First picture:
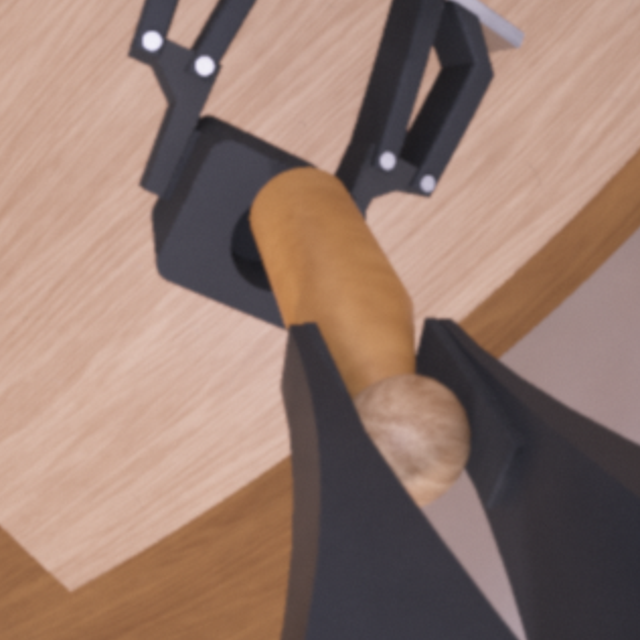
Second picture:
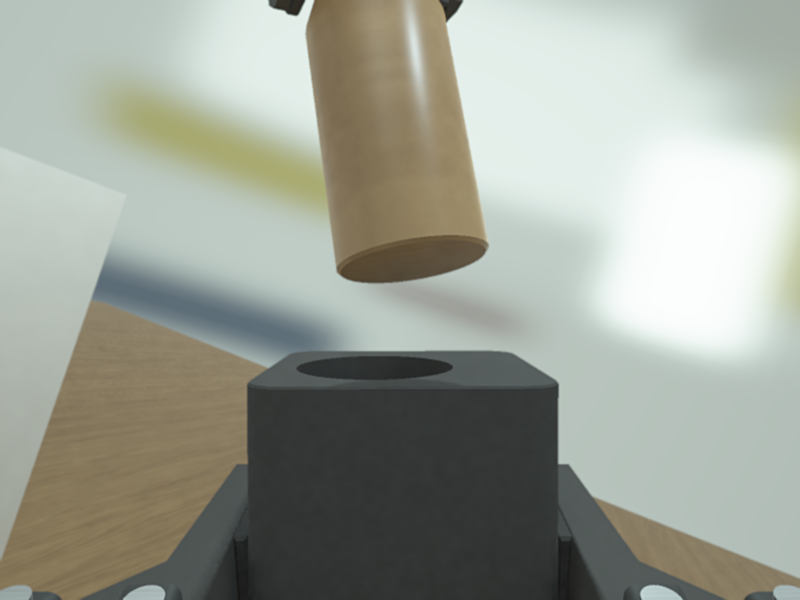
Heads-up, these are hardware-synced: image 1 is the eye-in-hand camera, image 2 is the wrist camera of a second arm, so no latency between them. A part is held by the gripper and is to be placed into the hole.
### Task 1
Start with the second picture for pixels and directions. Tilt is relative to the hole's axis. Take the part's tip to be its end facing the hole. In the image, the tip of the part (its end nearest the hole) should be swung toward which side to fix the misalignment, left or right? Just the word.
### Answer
left

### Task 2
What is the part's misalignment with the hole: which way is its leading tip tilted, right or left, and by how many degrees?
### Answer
Right, 8.4 degrees

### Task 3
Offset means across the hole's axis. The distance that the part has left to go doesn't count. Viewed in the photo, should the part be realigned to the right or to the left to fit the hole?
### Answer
Left

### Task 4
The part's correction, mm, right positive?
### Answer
-5.8 mm

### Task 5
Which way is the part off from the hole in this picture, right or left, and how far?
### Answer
Right, 5.8 mm

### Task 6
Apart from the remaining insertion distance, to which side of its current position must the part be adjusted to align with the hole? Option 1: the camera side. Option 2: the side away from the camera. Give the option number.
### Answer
2

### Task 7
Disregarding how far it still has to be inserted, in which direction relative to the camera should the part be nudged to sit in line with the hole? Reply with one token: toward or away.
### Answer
away

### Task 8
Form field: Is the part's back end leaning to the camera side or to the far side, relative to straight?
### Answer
The back end leans 13.0° to the far side.
